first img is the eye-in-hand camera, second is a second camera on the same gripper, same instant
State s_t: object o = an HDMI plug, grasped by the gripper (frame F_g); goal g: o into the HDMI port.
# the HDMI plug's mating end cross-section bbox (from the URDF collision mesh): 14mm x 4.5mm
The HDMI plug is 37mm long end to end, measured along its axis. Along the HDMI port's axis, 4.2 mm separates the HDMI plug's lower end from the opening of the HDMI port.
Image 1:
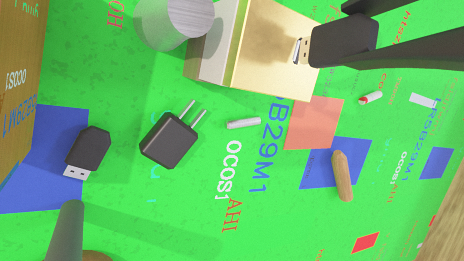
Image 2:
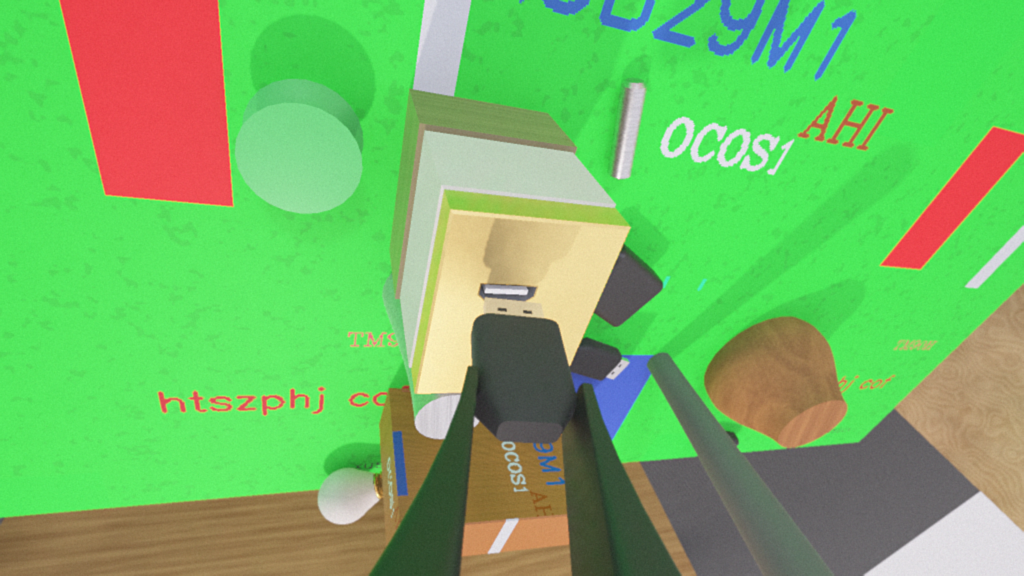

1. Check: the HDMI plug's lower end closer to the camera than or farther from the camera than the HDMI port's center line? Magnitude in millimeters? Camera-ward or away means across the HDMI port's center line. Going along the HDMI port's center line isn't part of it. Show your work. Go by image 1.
Image 1: tip at [302, 50], HDMI port at [297, 50]
Image 2: tip at [511, 306], HDMI port at [507, 293]
Let g be the gap along the axis, d the offset away from image 1's camera, and s the offset downward in image 1
s ≈ 0.0 mm
In image 1 it looks 2.3 mm out along the axis: 0.69 g + 0.72 d = 2.3
In image 2 it looks 3.4 mm out along the axis: 0.67 g - 0.71 d + 0.22 s = 3.4
Solving: g = 4.2 mm, d = -0.8 mm
Answer: Closer, 0.8 mm

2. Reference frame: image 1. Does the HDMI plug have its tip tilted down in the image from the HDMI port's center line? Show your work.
Tip at [302, 50]
30 mm back along its center line: [355, 39]
If it were straight, that would be at [352, 51]
The difference has a component of 12.1 px up in the image
At about 2.51 px/mm, that's 12.1 / 2.51 = 4.8 mm
Its back end leans asin(4.8 / 30) = 9° that way, so its tip points down in the image
Answer: Yes

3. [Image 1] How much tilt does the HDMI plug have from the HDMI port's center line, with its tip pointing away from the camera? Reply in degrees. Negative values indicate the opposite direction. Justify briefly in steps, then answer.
If it were straight, the HDMI plug would be seen about 45° from end-on
It's seen about 48° from end-on
Its back end leans 48 - 45 = 3° farther from the camera, so its tip points closer to the camera
Answer: -3

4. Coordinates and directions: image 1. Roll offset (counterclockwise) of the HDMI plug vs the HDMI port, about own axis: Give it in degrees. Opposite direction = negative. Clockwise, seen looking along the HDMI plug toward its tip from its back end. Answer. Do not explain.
3
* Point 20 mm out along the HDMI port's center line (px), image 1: [327, 51]
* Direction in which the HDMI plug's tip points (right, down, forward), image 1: [-0.51, -0.14, 0.85]
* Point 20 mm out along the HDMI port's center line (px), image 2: [529, 349]
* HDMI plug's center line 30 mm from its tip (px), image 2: [525, 402]
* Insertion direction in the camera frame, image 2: [-0.25, -0.61, 0.75]
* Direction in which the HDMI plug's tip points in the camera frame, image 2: [-0.09, -0.60, 0.80]
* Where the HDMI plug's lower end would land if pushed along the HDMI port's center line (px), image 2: [507, 296]
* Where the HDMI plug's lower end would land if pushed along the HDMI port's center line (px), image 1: [296, 50]

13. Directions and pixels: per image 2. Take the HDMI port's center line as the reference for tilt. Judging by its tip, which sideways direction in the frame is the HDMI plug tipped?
Right

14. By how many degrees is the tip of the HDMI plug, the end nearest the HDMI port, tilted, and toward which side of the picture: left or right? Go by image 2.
8° to the right
